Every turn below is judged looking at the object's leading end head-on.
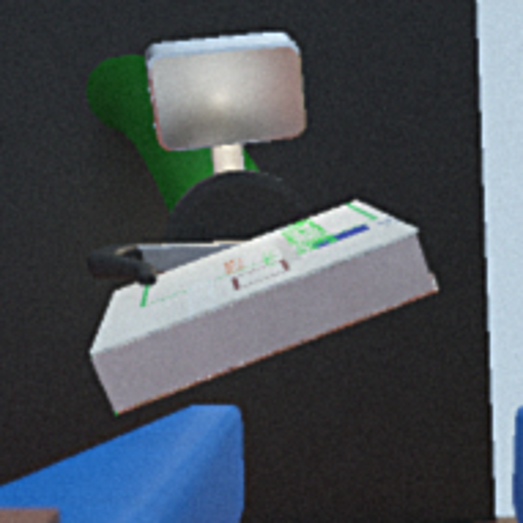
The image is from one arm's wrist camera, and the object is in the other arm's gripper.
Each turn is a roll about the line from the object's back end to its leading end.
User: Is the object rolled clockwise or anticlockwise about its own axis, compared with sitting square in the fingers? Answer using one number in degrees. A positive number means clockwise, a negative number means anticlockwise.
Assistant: -19
